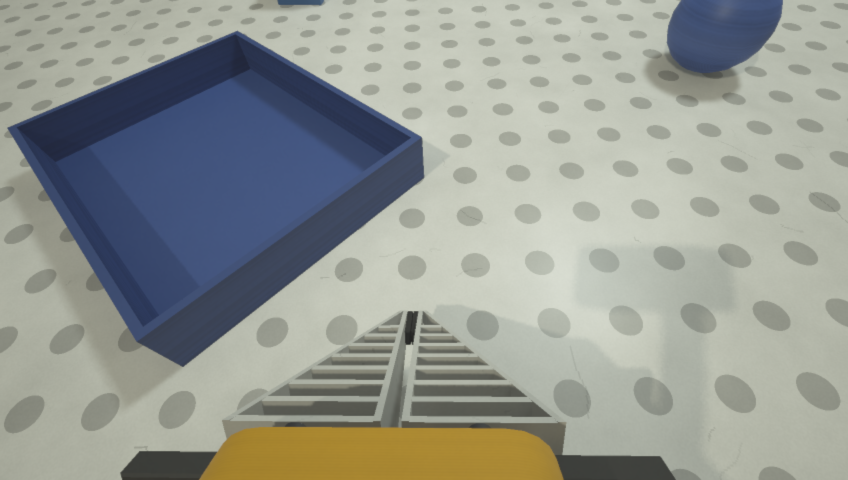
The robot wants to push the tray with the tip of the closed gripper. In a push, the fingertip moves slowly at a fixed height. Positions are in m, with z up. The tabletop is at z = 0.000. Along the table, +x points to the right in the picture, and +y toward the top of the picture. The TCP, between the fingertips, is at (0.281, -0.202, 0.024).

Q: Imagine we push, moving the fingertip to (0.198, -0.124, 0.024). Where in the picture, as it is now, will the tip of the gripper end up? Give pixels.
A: (252, 177)

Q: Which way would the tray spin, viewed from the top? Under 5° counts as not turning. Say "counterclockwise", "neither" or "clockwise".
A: neither
